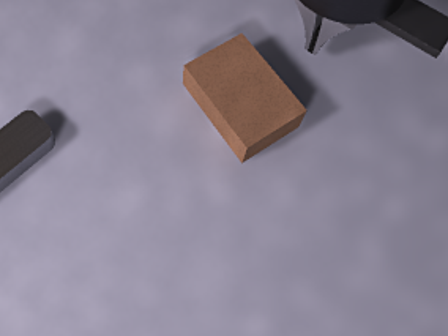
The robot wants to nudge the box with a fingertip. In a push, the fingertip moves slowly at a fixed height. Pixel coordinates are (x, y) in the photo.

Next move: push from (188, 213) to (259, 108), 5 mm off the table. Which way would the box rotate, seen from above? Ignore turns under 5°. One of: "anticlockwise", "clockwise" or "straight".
anticlockwise
